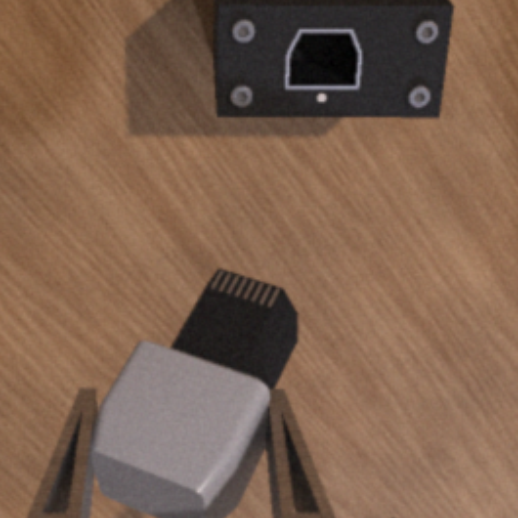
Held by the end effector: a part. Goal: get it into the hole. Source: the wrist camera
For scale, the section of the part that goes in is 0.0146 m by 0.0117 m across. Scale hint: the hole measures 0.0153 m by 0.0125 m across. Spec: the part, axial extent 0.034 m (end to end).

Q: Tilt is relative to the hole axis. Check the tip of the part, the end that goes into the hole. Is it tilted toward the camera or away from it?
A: Toward the camera
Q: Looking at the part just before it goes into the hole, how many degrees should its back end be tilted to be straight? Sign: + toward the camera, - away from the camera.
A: +14.5°
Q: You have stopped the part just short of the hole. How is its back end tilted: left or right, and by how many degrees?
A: Left, 29.7°
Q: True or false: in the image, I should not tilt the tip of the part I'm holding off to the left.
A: False
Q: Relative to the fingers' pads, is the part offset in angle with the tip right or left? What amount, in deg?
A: 25.3 degrees right
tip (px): (252, 302)
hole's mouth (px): (324, 59)
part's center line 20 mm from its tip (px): (195, 408)
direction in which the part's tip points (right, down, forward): [0.42, -0.71, 0.56]
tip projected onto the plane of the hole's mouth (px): (229, 75)
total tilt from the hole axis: 32.8 degrees
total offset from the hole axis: 2.14 cm
